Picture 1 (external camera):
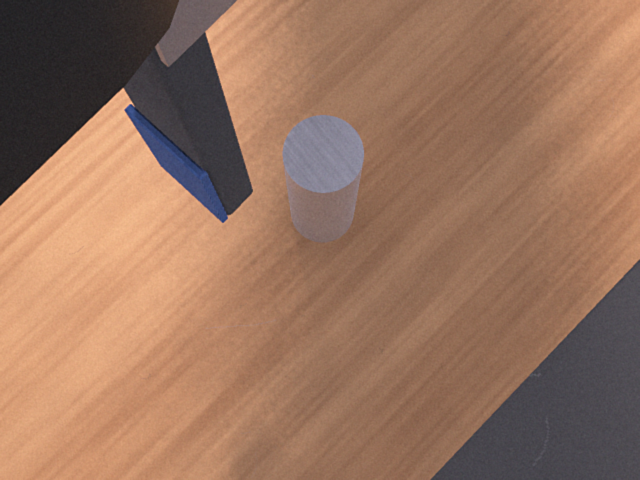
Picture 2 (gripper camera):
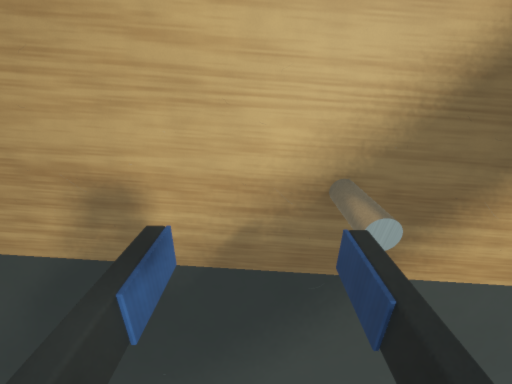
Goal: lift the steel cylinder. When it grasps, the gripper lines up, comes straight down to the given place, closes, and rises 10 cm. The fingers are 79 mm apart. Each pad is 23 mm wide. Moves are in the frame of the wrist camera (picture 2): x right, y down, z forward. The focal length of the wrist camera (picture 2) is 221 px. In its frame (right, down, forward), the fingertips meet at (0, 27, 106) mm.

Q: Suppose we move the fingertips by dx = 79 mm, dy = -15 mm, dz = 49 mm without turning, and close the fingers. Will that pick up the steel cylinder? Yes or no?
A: Yes

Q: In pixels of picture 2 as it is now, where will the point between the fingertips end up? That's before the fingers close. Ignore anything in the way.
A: (369, 208)

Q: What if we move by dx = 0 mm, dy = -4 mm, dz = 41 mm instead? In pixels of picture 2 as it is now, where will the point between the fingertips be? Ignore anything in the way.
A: (256, 225)

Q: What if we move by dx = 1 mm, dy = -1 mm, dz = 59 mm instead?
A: (257, 226)
